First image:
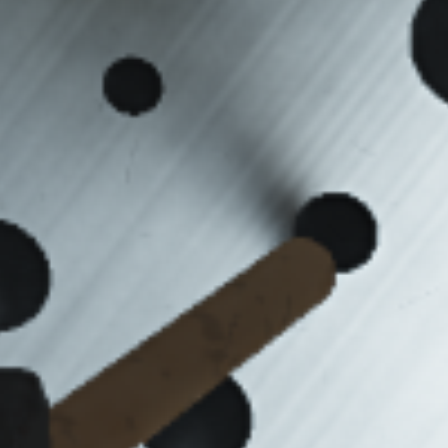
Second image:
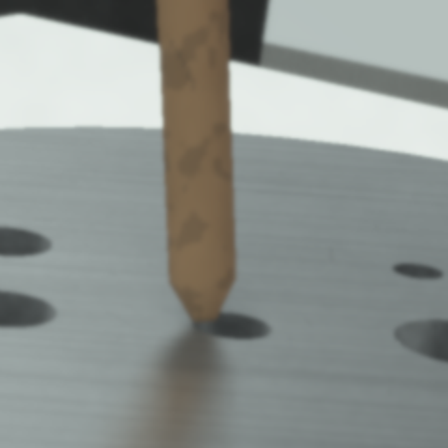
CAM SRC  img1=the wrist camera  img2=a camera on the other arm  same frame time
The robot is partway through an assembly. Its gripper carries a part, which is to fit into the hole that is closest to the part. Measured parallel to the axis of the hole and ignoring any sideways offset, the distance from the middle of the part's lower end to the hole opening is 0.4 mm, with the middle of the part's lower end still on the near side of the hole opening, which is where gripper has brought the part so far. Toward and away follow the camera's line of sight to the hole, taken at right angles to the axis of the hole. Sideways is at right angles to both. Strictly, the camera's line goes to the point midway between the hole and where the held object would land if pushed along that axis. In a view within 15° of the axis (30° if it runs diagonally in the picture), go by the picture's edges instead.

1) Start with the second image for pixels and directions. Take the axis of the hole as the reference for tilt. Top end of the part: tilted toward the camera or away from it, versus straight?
Away
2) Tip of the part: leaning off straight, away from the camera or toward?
Toward
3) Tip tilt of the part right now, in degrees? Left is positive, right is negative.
-10°
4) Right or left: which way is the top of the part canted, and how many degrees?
Left, 10 degrees
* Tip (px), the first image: [320, 259]
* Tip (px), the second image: [204, 319]
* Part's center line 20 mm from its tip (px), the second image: [194, 65]
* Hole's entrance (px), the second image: [231, 325]
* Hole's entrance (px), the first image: [336, 233]
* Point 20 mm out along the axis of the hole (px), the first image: [290, 320]
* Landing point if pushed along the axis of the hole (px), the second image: [203, 324]
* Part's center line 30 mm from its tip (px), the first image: [134, 398]
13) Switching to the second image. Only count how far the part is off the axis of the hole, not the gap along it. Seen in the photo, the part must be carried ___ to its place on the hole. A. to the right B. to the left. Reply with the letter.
A
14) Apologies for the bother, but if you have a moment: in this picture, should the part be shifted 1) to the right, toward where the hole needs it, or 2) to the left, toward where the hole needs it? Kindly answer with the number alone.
1
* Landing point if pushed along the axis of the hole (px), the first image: [320, 257]
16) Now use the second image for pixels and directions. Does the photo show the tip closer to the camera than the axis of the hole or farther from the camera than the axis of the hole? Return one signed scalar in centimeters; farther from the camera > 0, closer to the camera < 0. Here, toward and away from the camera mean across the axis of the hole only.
-0.06
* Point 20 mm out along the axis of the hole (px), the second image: [269, 77]
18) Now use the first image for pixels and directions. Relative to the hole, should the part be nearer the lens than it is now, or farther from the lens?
Nearer
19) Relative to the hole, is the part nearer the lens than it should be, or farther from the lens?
Farther
